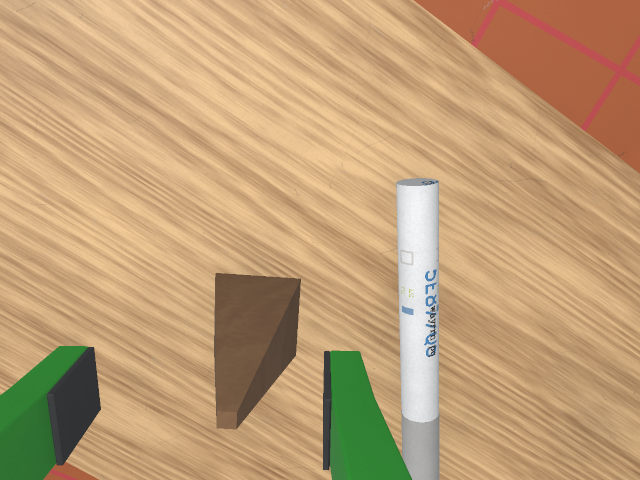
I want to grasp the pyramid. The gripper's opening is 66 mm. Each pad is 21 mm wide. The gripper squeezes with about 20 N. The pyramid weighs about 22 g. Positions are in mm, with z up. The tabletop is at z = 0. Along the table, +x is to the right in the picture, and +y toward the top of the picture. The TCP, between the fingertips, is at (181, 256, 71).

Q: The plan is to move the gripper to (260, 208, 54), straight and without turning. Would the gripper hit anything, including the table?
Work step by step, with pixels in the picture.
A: Path of the gripper's tip: (210, 380) to (455, 477)
Height above the table: 71 mm to 54 mm
After 39 mm, a finger hits the pyramid at (216, 413).
Answer: Yes.

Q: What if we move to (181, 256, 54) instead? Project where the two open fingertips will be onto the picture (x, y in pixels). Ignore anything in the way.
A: (119, 351) and (324, 355)

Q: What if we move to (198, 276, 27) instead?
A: (187, 265) and (370, 269)
